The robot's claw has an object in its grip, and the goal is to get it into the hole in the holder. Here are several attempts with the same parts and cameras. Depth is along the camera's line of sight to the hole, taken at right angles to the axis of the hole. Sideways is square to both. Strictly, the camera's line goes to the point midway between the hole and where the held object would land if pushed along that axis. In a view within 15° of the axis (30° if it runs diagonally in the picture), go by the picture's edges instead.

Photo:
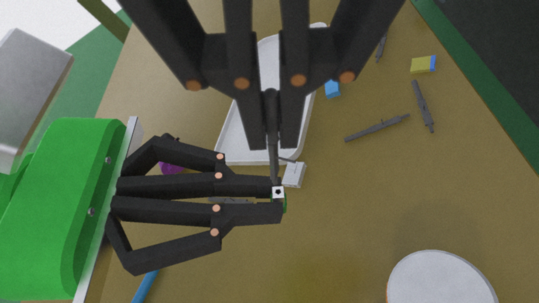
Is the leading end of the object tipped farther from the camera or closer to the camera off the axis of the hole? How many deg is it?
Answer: 0°
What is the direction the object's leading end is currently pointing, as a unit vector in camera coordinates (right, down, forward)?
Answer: [0.04, 0.56, 0.82]

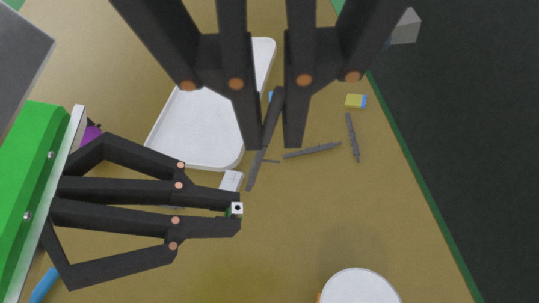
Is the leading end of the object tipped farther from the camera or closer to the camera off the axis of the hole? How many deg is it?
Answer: 4° closer
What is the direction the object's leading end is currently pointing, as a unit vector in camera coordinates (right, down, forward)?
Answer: [-0.23, 0.63, 0.74]

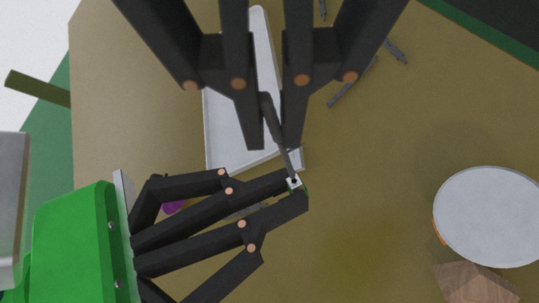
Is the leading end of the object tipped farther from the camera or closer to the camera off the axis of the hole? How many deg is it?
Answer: 0°
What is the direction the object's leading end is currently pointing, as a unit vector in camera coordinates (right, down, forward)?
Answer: [0.22, 0.50, 0.84]
